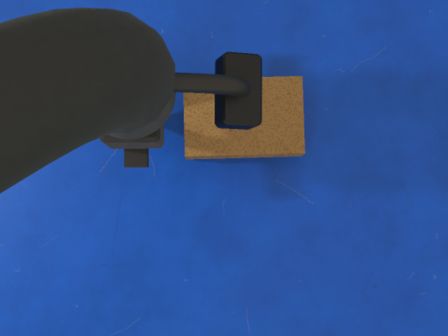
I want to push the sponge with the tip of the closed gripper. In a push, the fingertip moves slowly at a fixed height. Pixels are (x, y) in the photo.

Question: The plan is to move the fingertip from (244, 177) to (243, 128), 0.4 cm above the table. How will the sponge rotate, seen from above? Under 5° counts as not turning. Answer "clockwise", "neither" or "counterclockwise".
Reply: neither
